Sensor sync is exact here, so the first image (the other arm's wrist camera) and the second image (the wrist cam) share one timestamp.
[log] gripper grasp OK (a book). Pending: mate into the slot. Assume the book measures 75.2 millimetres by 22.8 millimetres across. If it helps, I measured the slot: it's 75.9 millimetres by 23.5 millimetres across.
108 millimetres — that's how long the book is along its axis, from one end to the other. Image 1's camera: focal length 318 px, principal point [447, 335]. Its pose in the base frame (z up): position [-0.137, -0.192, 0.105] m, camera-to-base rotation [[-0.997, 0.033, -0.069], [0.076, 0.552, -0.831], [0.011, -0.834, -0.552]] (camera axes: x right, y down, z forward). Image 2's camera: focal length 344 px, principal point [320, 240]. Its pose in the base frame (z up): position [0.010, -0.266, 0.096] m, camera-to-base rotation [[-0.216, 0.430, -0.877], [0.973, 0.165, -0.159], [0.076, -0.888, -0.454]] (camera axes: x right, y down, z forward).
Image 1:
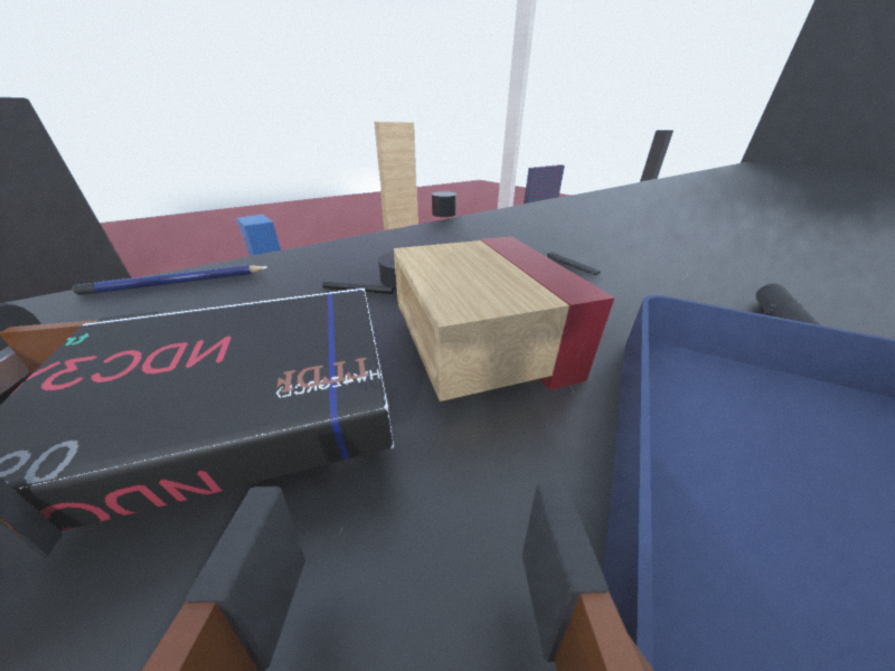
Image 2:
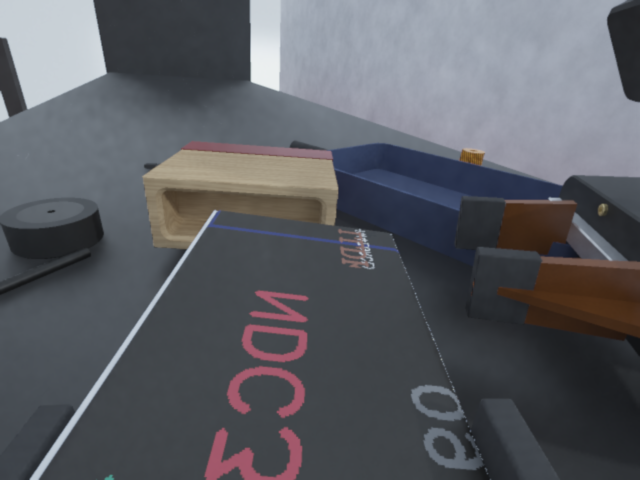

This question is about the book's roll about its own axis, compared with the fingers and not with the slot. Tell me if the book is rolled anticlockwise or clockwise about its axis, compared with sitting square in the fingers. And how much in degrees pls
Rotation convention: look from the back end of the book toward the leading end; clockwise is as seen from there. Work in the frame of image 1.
clockwise, 8°
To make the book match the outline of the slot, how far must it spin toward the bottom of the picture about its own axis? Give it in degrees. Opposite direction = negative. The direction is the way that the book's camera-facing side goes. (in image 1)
-4
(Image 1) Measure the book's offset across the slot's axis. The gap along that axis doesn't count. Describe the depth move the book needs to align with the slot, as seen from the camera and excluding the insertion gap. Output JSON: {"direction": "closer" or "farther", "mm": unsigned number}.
{"direction": "farther", "mm": 24.5}
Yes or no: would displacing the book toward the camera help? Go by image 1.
No
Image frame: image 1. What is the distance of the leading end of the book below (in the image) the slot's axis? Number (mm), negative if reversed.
16.0
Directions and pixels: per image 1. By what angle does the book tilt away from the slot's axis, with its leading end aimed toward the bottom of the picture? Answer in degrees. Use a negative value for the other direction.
0
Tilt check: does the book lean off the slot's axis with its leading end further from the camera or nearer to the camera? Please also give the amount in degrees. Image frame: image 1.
nearer, 2°
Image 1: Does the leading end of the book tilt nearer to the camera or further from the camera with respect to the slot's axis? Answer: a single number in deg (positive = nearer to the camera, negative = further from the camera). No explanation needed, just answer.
2
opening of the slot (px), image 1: [412, 312]
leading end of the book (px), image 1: [376, 355]
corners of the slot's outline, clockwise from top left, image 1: [396, 263], [434, 333], [434, 379], [399, 300]
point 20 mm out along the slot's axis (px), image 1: [371, 319]
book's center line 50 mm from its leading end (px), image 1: [238, 380]
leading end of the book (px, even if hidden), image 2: [302, 244]
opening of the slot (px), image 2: [242, 219]
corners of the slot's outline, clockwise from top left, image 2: [158, 191], [323, 201], [319, 245], [165, 236]
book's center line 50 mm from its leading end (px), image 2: [295, 324]
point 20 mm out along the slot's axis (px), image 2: [234, 238]
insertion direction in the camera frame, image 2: [-0.03, -0.46, 0.89]
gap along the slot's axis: 21.8 mm
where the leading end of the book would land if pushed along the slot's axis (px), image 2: [303, 223]
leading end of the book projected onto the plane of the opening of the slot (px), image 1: [428, 345]
